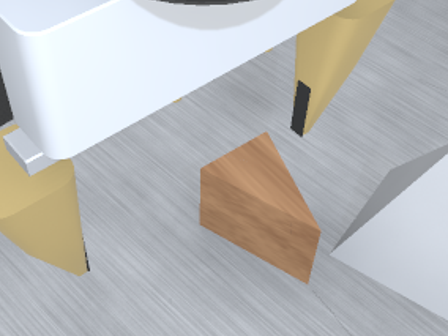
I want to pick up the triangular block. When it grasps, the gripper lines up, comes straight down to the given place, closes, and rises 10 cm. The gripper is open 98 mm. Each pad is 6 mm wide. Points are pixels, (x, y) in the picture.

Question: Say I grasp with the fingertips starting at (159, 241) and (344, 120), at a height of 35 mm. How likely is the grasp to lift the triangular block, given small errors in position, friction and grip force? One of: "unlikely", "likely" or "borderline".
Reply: borderline
